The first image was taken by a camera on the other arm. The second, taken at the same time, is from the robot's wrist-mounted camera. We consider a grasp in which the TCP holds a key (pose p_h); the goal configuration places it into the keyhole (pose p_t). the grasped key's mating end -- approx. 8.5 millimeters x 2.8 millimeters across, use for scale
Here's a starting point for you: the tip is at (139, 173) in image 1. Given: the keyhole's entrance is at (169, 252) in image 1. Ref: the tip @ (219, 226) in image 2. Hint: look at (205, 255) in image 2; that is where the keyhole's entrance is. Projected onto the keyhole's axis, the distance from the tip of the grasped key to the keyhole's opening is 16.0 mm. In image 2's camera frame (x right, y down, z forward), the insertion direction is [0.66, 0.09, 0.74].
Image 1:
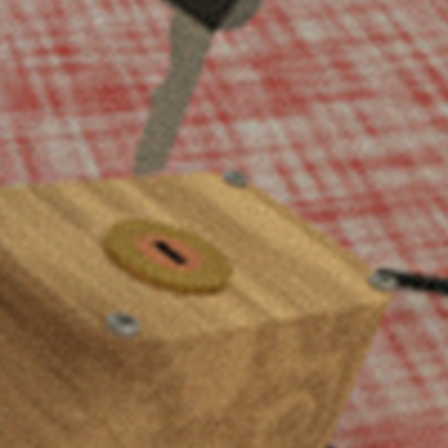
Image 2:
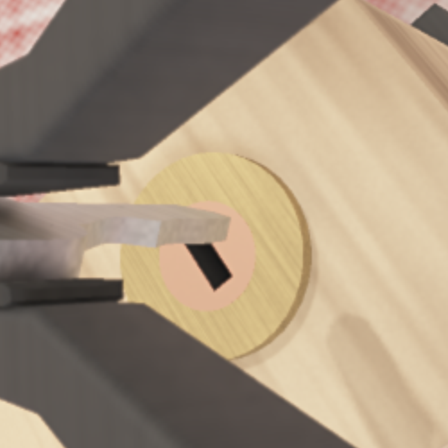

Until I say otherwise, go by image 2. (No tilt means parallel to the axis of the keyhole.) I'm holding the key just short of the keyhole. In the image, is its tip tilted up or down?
Up
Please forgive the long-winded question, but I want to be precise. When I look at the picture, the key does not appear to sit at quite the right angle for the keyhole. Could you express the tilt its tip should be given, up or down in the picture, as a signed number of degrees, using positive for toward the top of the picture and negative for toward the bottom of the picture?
-5°
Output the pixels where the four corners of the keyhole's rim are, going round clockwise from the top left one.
(179, 236), (197, 220), (233, 276), (214, 292)
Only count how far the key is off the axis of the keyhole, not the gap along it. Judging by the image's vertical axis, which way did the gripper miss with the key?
Up
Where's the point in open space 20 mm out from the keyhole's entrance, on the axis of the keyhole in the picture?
(117, 247)
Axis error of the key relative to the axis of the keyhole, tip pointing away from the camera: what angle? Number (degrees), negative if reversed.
-3
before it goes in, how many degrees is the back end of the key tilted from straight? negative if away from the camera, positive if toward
-3°
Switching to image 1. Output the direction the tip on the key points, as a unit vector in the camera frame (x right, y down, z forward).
[-0.35, 0.83, 0.44]
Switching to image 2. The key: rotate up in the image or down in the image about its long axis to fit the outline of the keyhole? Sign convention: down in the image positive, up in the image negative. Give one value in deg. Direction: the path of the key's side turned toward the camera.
36
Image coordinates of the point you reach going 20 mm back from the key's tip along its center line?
(107, 226)
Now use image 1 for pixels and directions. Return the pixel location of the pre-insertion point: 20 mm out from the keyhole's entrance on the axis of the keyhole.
(198, 164)
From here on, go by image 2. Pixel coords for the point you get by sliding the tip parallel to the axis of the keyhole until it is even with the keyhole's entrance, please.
(285, 235)
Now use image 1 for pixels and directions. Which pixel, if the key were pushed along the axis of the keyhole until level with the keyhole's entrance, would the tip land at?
(117, 245)
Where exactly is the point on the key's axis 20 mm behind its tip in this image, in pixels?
(174, 76)
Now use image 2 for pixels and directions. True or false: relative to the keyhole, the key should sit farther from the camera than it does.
True
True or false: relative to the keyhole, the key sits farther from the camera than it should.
False
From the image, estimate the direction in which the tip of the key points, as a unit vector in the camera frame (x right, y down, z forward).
[0.71, 0.01, 0.71]
